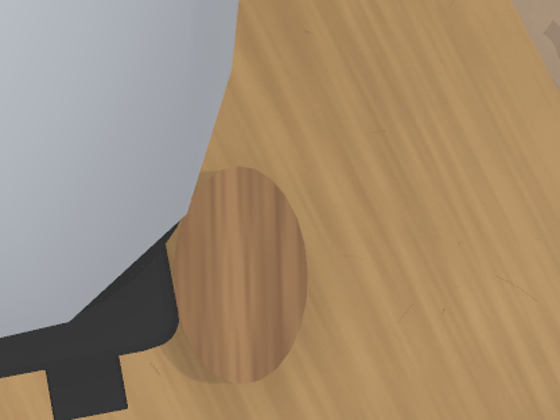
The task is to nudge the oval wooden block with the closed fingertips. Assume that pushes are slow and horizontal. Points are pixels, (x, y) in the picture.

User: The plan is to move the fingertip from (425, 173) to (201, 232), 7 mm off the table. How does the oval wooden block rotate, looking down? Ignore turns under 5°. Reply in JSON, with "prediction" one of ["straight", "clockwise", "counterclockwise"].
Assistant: {"prediction": "counterclockwise"}
